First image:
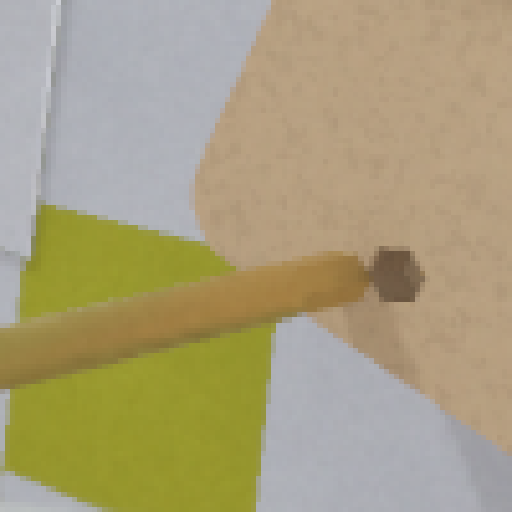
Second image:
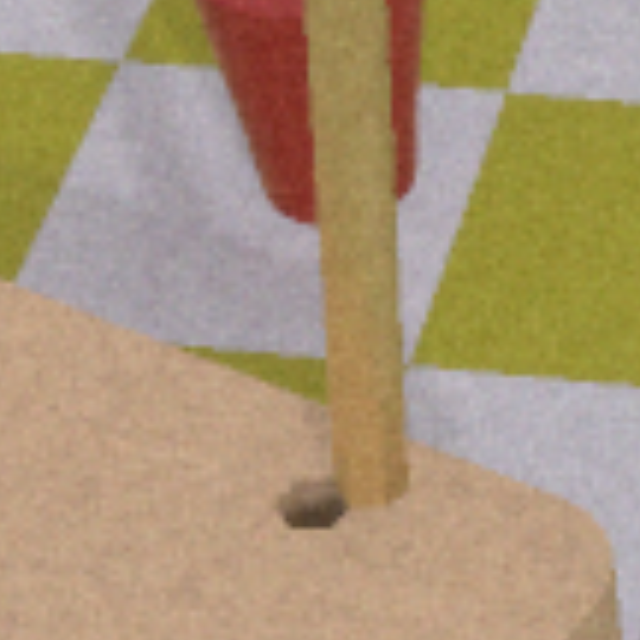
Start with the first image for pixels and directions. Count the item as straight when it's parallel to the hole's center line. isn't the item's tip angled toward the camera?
yes

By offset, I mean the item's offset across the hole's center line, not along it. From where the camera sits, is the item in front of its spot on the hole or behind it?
behind

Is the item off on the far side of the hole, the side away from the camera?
Yes

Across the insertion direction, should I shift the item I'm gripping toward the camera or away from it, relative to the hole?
I should shift it toward the camera.

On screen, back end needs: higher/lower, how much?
Higher, 6°
